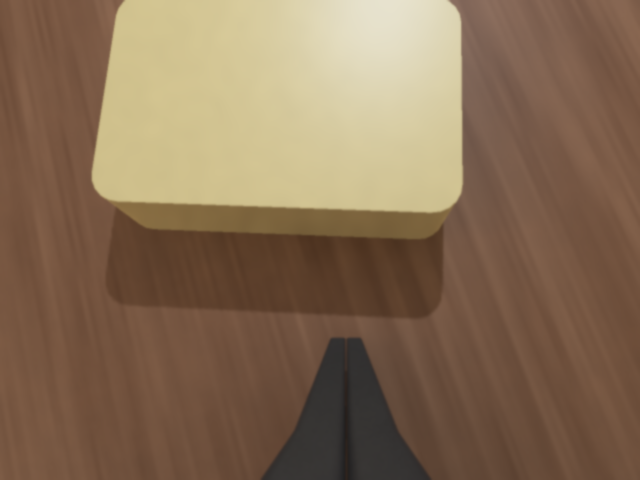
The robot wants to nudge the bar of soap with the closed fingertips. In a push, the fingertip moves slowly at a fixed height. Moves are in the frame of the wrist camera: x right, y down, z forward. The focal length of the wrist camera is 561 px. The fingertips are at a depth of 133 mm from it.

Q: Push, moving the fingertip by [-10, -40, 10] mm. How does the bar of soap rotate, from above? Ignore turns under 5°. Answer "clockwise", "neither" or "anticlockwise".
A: neither
